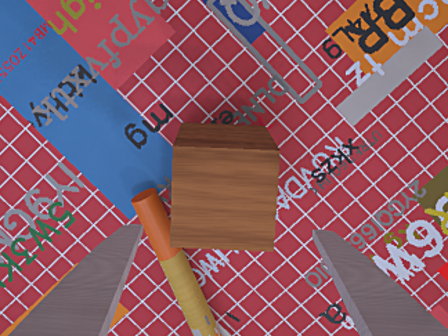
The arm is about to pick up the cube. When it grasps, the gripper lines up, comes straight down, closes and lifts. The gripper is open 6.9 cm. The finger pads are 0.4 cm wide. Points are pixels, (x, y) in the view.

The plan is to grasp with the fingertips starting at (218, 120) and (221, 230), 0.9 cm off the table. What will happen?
It's held firmly, and lifts cleanly.
